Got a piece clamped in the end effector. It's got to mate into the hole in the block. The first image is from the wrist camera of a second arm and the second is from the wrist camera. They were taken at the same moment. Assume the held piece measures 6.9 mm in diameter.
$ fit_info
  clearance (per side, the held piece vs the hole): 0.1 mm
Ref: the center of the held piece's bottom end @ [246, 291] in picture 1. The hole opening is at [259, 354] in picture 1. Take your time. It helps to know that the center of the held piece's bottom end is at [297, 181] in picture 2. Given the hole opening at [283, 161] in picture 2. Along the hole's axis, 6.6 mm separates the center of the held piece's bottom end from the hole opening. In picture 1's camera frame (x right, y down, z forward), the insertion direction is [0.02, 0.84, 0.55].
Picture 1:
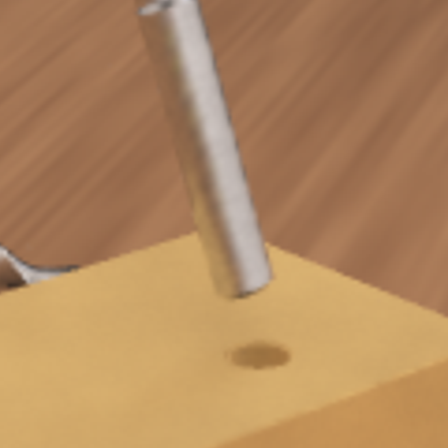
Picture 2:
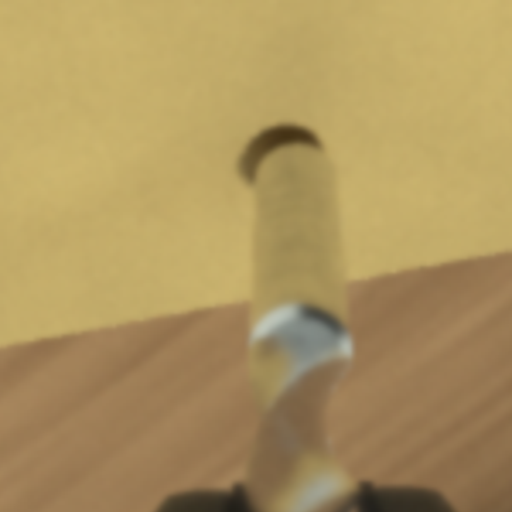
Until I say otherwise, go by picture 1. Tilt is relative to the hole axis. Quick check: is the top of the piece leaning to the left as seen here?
Yes.
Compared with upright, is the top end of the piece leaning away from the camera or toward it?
away
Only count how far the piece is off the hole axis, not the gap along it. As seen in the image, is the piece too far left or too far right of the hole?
Too far left
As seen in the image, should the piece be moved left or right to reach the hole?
Right
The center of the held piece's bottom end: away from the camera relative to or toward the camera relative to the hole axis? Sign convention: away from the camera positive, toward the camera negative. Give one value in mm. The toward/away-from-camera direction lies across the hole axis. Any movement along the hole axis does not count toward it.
2.3
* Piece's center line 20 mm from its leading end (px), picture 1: [197, 114]
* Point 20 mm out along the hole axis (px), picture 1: [259, 181]
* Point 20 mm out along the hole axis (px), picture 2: [322, 312]
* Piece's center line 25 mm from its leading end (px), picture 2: [299, 308]
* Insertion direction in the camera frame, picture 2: [-0.14, -0.59, 0.79]
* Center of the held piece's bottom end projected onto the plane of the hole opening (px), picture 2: [285, 135]
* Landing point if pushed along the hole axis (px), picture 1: [246, 346]
